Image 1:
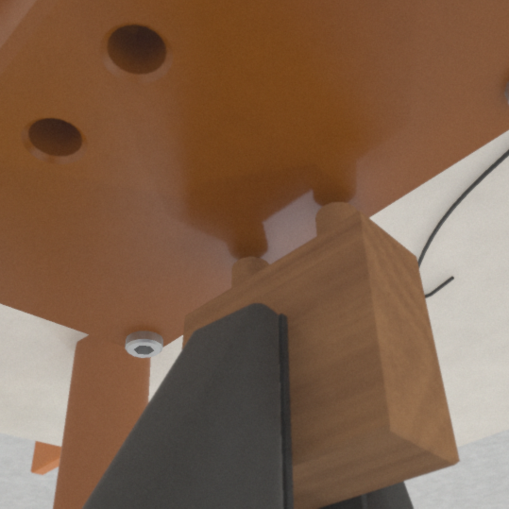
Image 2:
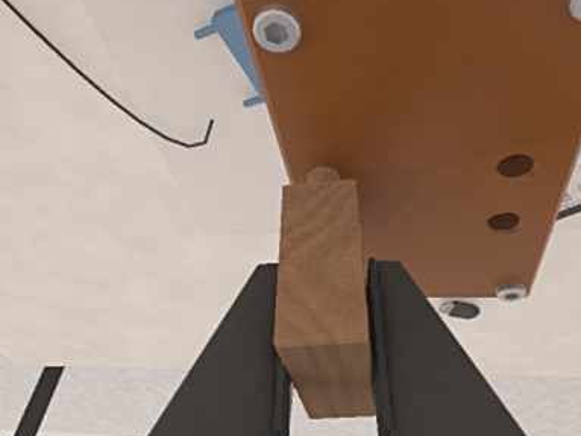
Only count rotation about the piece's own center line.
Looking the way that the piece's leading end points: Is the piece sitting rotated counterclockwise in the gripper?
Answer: Yes

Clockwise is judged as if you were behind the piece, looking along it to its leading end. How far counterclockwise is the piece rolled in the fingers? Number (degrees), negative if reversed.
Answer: 5

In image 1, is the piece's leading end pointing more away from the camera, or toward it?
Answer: Away

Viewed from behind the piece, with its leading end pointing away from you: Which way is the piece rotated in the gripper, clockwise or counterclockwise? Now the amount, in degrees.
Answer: Counterclockwise, 5°
